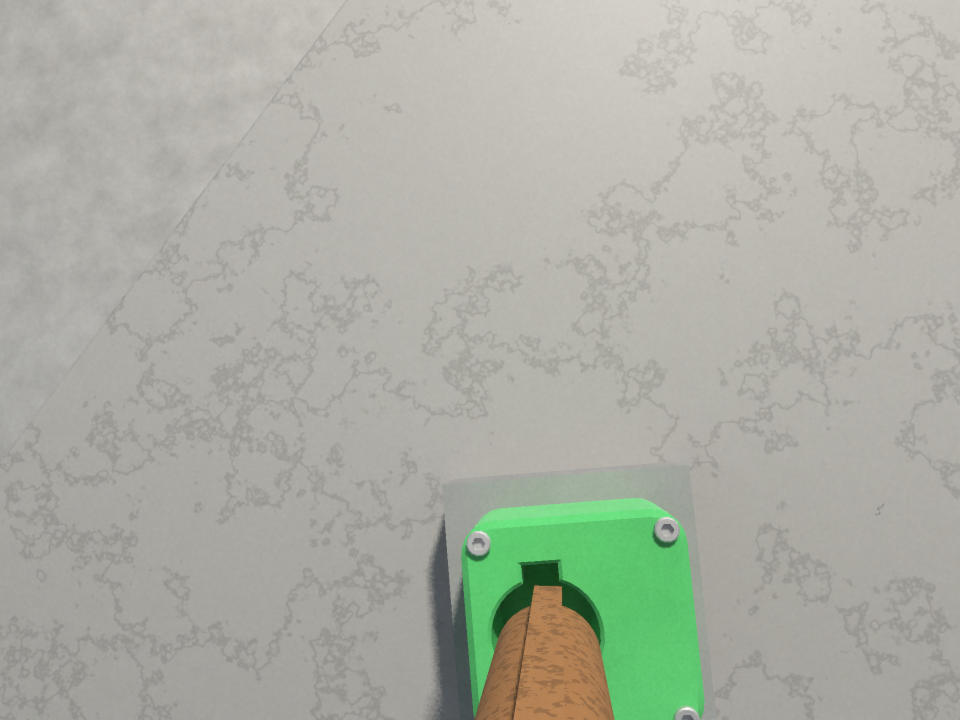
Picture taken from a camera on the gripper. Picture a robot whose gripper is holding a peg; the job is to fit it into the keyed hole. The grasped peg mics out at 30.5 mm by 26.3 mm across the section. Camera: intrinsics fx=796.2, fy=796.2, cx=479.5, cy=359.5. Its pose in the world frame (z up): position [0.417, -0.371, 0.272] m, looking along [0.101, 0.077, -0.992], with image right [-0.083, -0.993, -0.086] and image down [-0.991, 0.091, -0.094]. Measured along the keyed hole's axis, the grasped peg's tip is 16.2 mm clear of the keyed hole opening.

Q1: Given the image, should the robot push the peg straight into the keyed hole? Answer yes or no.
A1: No. Turn the peg 5.2° anticlockwise, as seen from its back end. Then slide it straight in.

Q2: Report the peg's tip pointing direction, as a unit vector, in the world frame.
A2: [0.00, -0.01, -1.00]

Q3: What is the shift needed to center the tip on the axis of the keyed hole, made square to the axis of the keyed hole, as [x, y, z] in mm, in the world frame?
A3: [1.2, 0.5, 0.0]

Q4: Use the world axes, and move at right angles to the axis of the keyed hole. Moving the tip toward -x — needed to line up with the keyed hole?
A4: no

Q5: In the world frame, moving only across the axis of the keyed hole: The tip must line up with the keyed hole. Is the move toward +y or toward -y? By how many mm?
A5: 0.5 mm +y
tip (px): (548, 657)
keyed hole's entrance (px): (545, 636)
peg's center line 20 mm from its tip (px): (546, 682)
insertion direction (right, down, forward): [0.09, 0.09, 0.99]
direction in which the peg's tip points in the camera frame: [0.10, 0.09, 0.99]
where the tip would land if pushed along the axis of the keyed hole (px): (548, 640)
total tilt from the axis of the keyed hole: 0.6°
